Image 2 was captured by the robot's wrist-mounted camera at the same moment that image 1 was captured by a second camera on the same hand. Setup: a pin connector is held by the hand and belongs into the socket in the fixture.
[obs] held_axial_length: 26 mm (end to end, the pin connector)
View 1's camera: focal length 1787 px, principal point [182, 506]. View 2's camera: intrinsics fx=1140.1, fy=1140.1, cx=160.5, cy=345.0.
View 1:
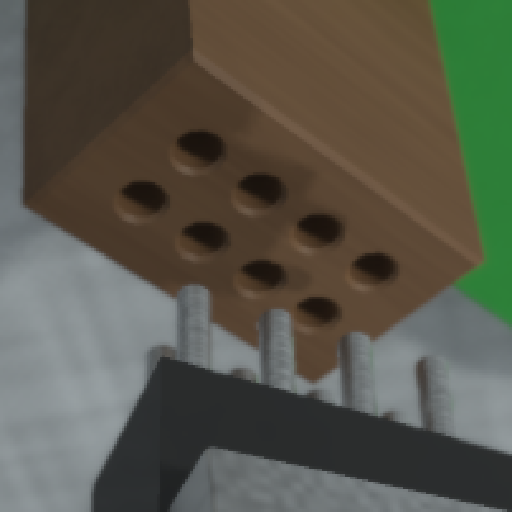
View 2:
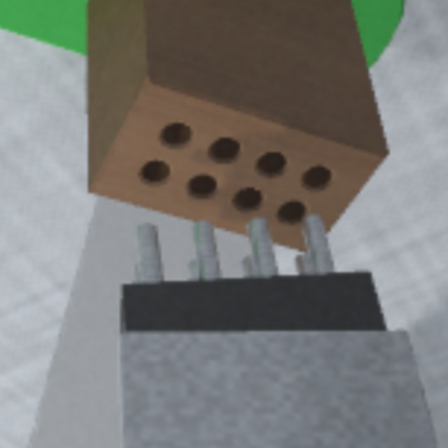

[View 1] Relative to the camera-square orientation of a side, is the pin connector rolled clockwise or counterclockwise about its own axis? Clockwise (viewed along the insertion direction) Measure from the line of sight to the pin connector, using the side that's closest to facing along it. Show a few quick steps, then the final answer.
Across its leading end, its midline runs from [165, 324] to [423, 397]
Square to the camera, that would run from [157, 370] to [438, 353]
So it's rolled about 26° clockwise
=> Clockwise

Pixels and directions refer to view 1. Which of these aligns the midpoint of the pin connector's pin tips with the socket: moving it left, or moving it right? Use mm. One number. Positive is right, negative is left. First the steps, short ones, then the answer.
Leading end at [297, 361], socket at [259, 238]
Gap along the axis ≈ 9.6 mm
Pushed straight in, it lands at [284, 249]
Its miss has a component of 23.2 px right
Scale that way ≈ 15.98 px/mm
Offset = 23.2 / 15.98 = 1.5 mm
=> -1.5

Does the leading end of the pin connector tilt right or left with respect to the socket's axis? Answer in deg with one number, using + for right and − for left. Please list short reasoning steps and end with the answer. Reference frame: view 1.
Leading end at [297, 361]
10 mm back along its center line: [304, 488]
If it were straight, that would be at [312, 492]
The difference has a component of 7.7 px left
At about 17.89 px/mm, that's 7.7 / 17.89 = 0.4 mm
Its back end leans asin(0.4 / 10) = 2° that way, so its leading end points right
=> 2

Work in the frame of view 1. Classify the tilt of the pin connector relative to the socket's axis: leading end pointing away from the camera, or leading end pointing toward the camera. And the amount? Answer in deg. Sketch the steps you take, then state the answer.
If it were straight, the pin connector would be seen about 47° from end-on
It's seen about 45° from end-on
Its back end leans 47 - 45 = 2° toward the camera, so its leading end points away from the camera
=> Away, 2°

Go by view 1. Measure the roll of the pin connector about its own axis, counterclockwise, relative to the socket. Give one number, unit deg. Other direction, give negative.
21

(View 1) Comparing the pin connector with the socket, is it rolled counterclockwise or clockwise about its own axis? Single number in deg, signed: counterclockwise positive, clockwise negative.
21

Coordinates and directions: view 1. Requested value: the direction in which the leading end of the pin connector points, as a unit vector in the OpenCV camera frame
[0.00, -0.76, 0.65]

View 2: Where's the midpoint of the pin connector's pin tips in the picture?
[227, 245]

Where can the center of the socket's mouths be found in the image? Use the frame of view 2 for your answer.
[237, 176]

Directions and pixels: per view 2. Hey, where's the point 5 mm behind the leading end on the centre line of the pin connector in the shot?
[234, 286]

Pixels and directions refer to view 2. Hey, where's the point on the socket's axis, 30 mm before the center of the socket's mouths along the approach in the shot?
[269, 429]

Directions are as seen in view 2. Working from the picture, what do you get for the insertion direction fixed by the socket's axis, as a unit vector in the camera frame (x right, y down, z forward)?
[-0.04, -0.78, 0.62]

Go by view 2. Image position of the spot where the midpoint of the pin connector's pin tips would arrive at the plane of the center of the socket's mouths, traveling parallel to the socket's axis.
[219, 173]

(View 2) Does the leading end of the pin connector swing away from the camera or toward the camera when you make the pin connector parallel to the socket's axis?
Away

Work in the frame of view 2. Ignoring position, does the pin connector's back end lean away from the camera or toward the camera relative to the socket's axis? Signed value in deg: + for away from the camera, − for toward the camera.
2
